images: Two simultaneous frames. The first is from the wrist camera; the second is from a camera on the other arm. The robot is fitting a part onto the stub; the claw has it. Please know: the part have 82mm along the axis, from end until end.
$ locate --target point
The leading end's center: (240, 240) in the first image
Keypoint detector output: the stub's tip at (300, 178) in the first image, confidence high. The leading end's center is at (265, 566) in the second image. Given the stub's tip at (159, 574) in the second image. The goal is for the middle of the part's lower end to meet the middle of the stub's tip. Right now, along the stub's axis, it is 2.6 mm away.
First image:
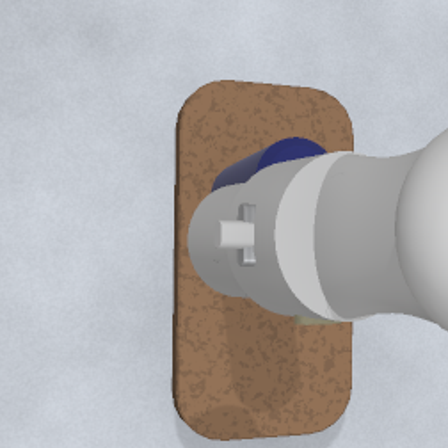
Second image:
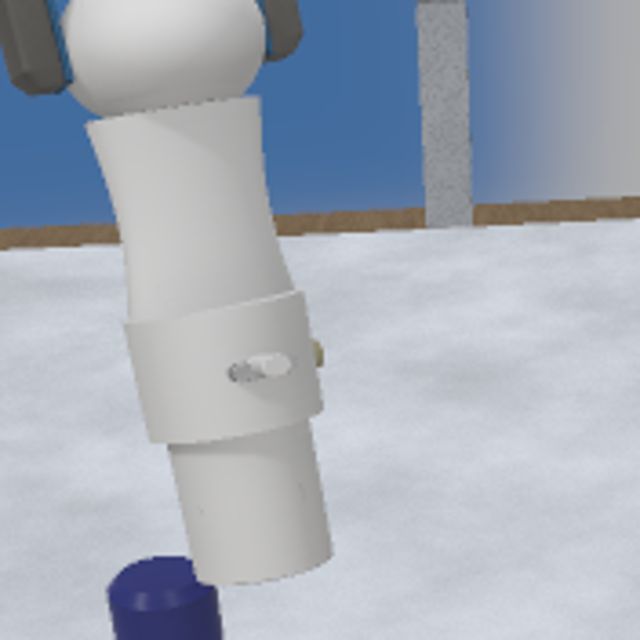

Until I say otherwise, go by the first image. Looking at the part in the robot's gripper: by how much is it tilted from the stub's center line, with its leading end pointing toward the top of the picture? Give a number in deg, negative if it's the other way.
4.0
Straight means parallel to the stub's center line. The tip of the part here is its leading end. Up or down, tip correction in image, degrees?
Down 4.0°
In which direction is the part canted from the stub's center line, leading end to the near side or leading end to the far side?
near side
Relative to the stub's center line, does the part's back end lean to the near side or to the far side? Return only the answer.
far side
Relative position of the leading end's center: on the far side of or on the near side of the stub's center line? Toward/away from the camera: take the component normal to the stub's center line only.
near side
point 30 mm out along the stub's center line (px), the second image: (129, 391)
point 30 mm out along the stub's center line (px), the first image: (352, 161)
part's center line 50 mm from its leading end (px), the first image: (389, 234)
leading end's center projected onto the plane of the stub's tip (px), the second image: (267, 581)
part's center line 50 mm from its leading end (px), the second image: (197, 229)
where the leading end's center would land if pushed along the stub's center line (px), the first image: (237, 241)
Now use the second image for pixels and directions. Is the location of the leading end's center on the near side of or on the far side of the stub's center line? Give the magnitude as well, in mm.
near side, 8 mm
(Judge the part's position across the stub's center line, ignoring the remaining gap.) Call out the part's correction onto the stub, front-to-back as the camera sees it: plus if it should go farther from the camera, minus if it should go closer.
+8 mm
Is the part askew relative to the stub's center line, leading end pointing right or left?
right
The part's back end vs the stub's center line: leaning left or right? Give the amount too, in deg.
left, 4.0°
